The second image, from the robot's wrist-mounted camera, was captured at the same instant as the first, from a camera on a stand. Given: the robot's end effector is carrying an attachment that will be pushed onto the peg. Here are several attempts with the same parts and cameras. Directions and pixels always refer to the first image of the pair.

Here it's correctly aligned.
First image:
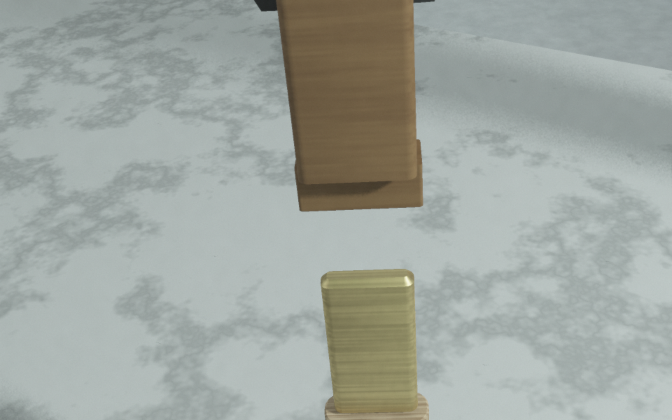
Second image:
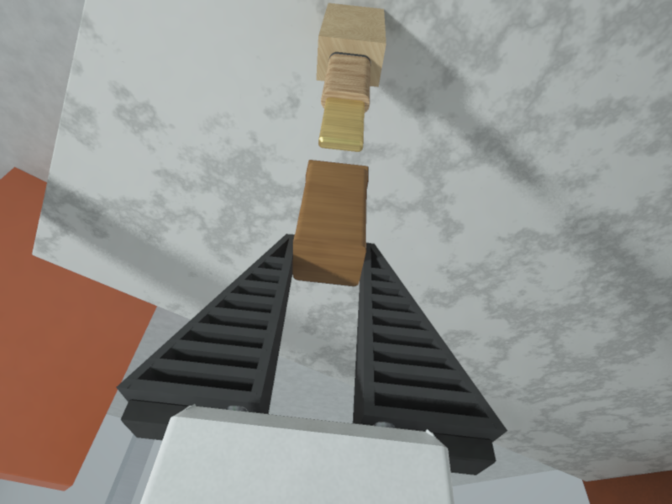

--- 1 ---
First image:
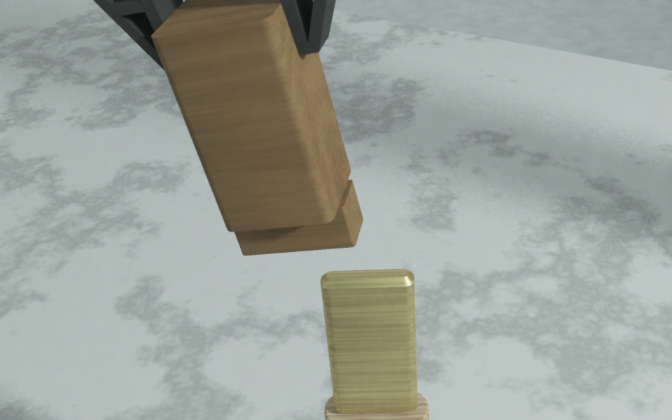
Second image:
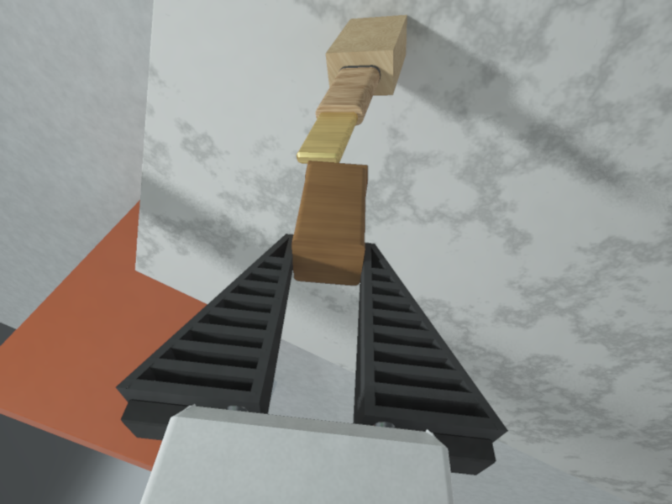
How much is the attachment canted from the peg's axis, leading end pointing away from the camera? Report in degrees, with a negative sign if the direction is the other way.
-2

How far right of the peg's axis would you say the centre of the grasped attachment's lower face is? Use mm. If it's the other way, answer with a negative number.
-15.0

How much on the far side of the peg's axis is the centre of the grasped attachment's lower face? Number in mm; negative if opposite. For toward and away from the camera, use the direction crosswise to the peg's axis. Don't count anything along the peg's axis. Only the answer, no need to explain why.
-0.9
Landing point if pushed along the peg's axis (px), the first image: (308,282)

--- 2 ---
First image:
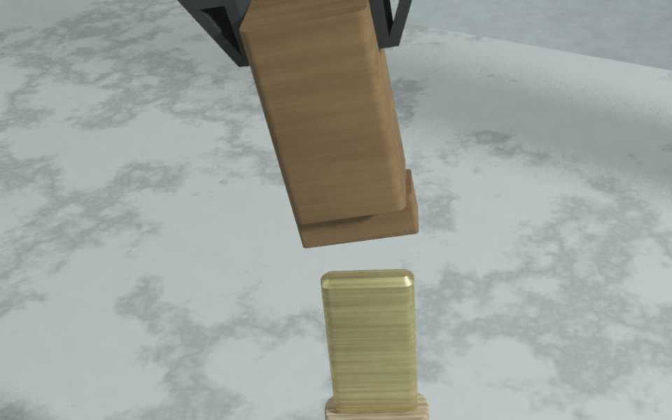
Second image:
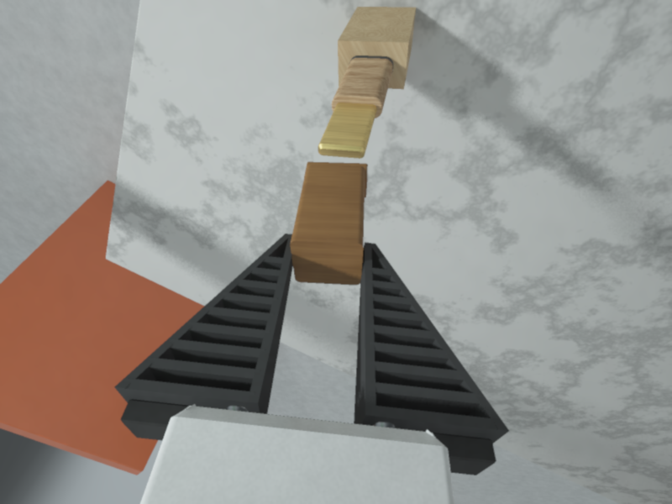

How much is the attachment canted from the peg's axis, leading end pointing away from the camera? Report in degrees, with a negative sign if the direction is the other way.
-1

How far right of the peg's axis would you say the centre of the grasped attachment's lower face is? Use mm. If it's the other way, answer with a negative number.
-0.6

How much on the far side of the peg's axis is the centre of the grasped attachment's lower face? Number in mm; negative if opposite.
3.4
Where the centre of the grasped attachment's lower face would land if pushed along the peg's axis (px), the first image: (364,266)

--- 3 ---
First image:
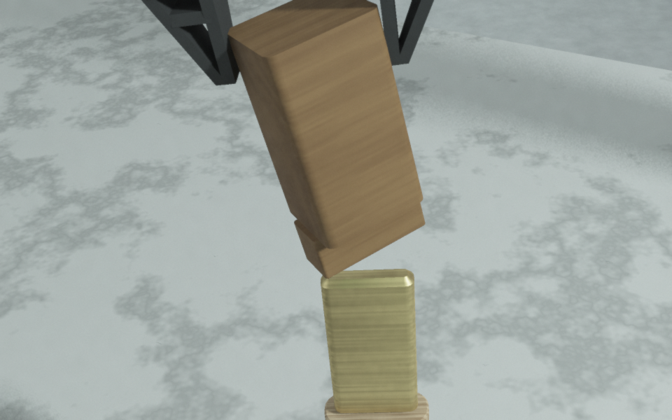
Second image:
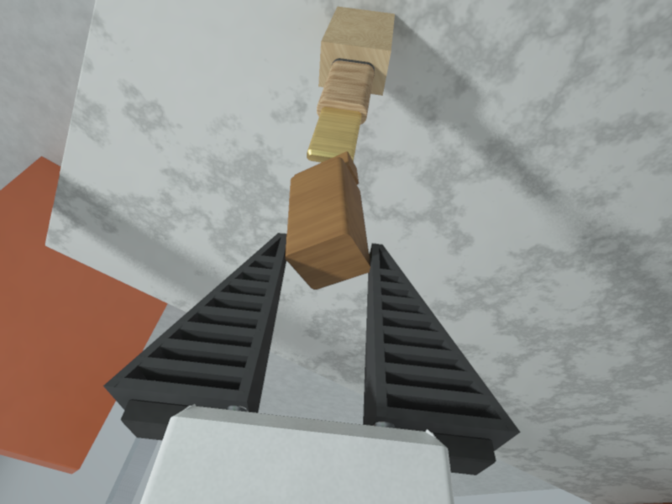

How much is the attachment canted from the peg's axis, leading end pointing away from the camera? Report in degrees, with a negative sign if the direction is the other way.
0

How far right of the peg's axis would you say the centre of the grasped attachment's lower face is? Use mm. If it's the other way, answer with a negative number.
0.4

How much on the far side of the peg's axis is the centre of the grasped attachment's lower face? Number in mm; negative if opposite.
0.0
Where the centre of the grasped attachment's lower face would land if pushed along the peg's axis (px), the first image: (368,274)
